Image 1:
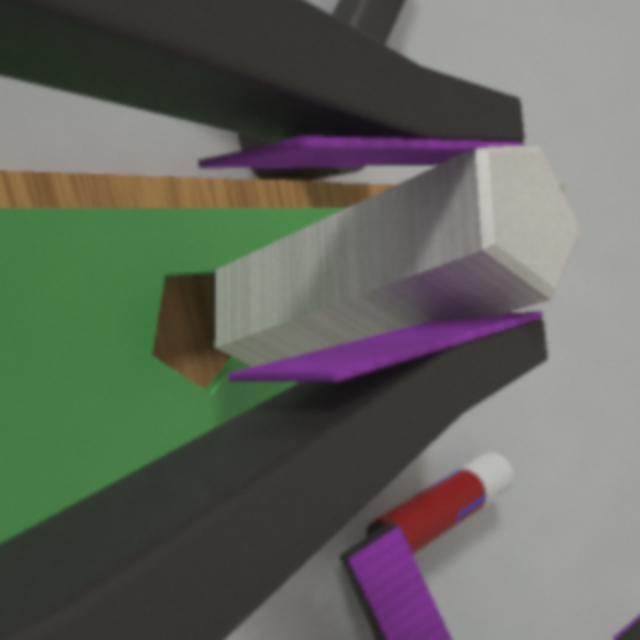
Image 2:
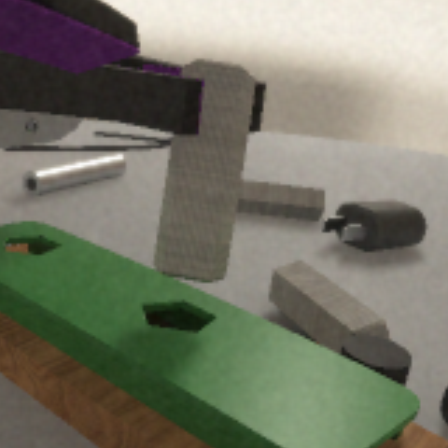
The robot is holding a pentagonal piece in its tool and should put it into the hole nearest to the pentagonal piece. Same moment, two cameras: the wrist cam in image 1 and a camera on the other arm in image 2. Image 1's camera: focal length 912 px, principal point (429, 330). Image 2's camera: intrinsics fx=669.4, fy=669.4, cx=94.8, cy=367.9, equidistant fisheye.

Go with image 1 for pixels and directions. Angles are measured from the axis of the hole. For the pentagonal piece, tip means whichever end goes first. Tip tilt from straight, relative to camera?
6.6° away from the camera.
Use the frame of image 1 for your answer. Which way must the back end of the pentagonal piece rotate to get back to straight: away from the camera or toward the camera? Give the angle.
Away from the camera, 6.6°
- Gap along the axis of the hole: 10.3 mm
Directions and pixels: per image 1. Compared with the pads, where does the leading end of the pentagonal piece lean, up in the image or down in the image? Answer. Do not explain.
Down
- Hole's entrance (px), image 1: (204, 327)
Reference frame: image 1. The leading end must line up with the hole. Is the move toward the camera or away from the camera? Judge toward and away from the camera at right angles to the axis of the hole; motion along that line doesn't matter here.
Toward
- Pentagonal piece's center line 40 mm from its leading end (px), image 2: (213, 106)
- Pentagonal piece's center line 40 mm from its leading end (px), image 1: (467, 237)
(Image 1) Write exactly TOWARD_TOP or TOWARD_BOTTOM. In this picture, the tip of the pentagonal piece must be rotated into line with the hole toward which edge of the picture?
TOWARD_TOP
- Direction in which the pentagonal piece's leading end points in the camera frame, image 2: [-0.13, 0.95, 0.29]
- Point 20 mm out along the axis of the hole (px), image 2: (185, 235)
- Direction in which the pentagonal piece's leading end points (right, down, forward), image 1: [-0.70, 0.21, 0.68]
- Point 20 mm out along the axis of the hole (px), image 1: (302, 322)
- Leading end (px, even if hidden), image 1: (258, 318)
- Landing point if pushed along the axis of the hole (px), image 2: (183, 316)
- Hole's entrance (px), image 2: (177, 315)
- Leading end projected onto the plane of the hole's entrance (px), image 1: (210, 321)
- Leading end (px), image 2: (187, 275)
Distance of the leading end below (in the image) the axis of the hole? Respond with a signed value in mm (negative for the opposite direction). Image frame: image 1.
-0.9
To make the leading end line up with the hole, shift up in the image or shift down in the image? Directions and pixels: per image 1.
Down
